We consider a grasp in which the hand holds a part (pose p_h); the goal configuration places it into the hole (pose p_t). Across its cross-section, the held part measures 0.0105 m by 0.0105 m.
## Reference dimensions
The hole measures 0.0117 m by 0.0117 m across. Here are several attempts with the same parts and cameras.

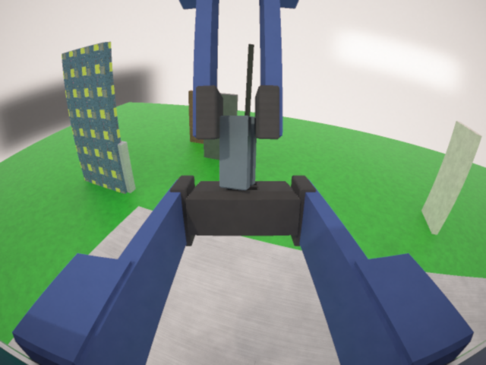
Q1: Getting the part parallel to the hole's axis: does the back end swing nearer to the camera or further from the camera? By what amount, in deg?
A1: 0°
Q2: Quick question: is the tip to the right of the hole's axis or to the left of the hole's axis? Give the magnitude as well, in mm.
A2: left, 1.9 mm

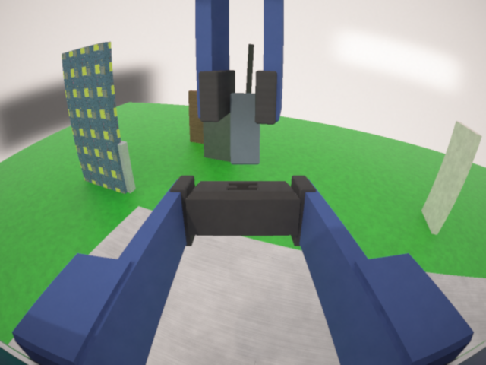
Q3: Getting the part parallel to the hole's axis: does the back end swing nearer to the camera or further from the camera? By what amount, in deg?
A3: 0°
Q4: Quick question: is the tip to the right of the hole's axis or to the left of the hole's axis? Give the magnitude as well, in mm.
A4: right, 0.8 mm

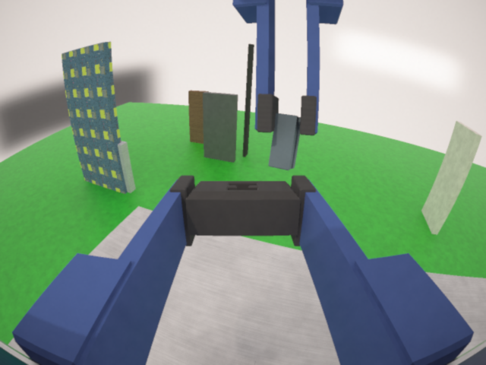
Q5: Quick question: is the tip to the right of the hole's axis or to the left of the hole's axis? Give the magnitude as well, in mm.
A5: right, 17.0 mm

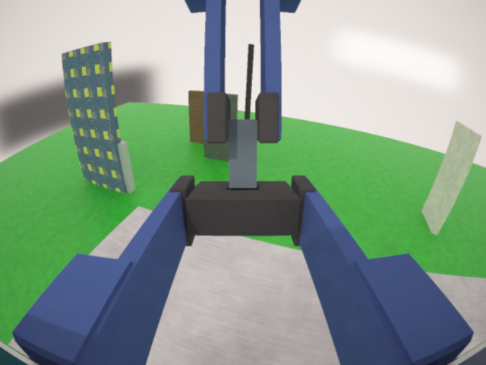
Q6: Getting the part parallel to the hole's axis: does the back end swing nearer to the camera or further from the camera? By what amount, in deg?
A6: 0°
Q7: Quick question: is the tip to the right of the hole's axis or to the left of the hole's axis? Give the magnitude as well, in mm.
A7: 0.0 mm

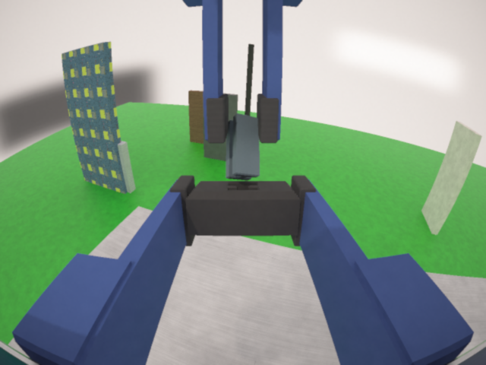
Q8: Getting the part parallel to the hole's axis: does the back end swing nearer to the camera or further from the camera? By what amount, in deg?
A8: nearer, 24°
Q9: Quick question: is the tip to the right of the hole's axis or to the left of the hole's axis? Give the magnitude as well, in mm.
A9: left, 0.2 mm

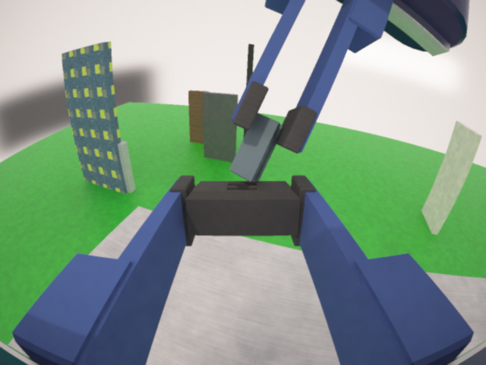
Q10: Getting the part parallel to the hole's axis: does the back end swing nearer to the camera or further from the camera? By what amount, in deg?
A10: nearer, 1°
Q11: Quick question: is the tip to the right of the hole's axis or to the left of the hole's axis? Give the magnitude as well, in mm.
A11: right, 0.5 mm

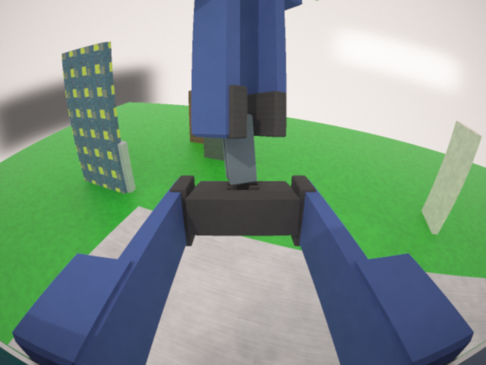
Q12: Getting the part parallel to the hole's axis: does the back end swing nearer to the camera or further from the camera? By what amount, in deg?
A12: further, 5°
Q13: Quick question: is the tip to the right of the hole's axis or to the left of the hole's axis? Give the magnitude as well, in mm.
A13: left, 0.7 mm

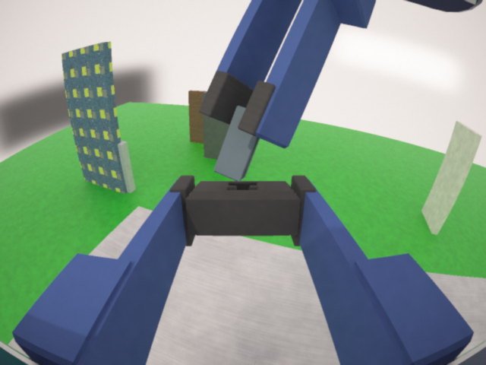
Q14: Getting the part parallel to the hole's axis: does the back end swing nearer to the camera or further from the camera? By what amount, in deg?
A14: further, 2°
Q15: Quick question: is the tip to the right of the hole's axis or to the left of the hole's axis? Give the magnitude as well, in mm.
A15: left, 5.2 mm
